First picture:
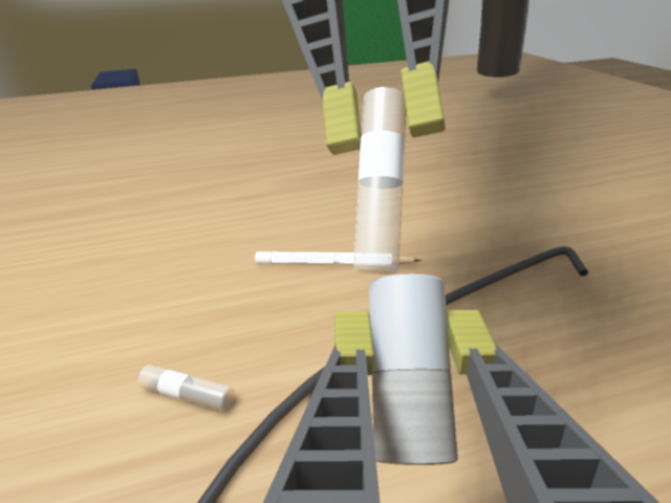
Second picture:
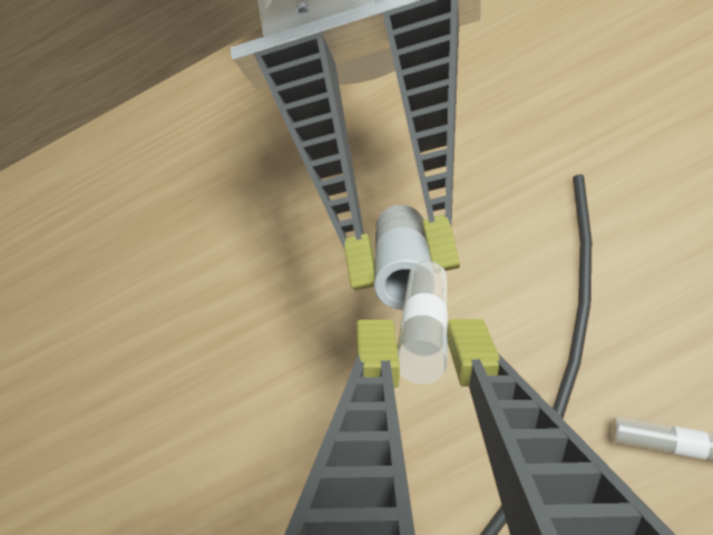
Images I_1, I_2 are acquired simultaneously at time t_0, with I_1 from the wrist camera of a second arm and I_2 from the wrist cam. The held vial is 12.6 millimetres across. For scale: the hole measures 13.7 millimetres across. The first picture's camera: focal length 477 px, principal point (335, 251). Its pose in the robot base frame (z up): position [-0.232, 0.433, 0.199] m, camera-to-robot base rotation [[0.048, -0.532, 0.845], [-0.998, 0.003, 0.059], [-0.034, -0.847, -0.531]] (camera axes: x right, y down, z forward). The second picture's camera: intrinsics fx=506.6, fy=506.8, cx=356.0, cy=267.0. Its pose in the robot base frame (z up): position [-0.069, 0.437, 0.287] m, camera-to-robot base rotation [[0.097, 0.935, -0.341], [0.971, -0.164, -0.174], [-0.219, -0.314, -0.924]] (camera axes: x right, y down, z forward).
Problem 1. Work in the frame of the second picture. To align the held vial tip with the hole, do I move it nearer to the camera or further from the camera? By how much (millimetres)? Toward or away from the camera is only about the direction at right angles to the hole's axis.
further, 4.4 mm
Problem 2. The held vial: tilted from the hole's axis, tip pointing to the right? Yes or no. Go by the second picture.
yes
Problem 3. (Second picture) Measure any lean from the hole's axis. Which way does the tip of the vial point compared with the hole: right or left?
Right
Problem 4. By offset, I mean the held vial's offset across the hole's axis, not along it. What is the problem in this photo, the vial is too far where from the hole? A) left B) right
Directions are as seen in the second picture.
B
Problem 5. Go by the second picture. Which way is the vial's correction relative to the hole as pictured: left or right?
Left
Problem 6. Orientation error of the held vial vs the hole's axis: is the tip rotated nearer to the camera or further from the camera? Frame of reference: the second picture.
further
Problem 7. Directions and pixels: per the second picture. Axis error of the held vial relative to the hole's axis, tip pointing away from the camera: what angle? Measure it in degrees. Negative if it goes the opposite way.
+9
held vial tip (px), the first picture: (375, 271)
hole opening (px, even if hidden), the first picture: (405, 283)
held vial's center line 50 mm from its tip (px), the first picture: (385, 103)
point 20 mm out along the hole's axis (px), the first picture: (402, 218)
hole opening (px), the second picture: (404, 286)
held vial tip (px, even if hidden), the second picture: (427, 277)
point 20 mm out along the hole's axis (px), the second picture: (407, 321)
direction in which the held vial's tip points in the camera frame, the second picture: [0.16, -0.39, 0.91]
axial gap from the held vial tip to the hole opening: 2.7 mm
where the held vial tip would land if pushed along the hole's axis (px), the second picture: (427, 273)
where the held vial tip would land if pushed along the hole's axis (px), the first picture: (376, 281)
